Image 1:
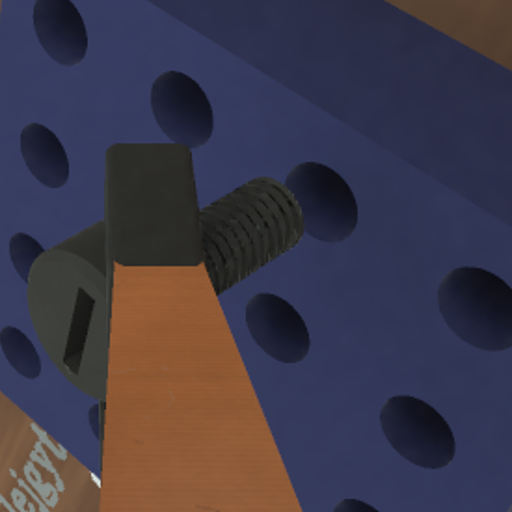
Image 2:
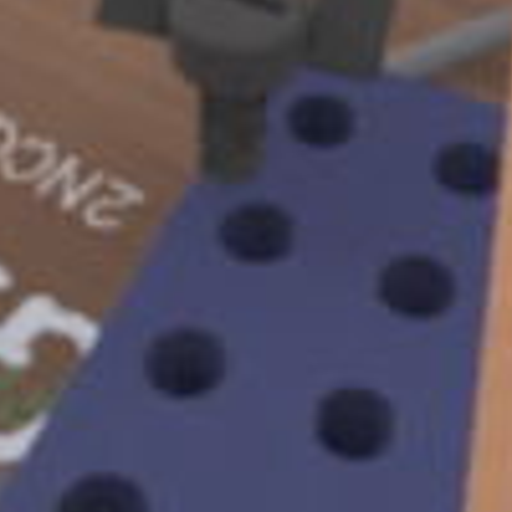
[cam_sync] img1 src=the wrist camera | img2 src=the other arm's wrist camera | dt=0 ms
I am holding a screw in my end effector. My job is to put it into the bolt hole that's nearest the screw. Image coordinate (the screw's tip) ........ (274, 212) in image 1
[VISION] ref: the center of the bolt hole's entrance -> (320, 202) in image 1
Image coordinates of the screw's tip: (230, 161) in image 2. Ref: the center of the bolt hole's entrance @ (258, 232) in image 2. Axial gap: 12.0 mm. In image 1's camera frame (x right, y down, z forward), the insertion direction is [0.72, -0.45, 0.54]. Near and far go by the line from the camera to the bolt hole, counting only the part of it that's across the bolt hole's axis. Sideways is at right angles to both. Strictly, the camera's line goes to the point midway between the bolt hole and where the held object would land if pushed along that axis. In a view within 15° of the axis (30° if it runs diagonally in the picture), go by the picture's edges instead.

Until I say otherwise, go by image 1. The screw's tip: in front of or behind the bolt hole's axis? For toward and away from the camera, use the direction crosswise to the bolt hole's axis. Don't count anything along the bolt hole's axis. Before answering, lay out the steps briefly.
Image 1: tip at (274, 212), bolt hole at (320, 202)
Image 2: tip at (230, 161), bolt hole at (258, 232)
Let g be the gap along the axis, d the offset away from image 1's camera, and s the offset downward in image 1
s ≈ -2.3 mm
In image 1 it looks 5.1 mm out along the axis: 0.71 g + 0.71 d + 0.01 s = 5.1
In image 2 it looks 9.5 mm out along the axis: 0.67 g - 0.55 d + 0.5 s = 9.5
Solving: g = 12.0 mm, d = -4.8 mm
Answer: in front
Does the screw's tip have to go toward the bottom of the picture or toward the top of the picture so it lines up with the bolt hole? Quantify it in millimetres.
down, 2.3 mm
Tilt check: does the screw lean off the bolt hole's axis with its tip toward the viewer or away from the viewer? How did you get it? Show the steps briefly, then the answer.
If it were straight, the screw would be seen about 47° from end-on
It's seen about 48° from end-on
Its tail end leans 48 - 47 = 1° away from the viewer, so its tip points toward the viewer
Answer: toward
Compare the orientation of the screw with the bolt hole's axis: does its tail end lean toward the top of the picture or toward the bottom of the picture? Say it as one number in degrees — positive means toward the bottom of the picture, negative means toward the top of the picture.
-2
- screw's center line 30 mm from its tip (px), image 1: (97, 320)
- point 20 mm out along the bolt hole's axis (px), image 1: (222, 269)
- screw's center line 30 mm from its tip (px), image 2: (240, 9)
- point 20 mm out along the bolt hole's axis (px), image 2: (267, 133)
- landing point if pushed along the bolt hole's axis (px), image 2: (225, 220)
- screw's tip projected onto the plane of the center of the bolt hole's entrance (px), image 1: (332, 173)
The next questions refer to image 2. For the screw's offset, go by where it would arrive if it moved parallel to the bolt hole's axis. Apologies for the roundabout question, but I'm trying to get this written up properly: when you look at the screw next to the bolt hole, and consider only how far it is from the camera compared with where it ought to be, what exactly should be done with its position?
Move it closer to the camera
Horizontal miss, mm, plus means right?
-4.8 mm
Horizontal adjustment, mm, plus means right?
4.8 mm
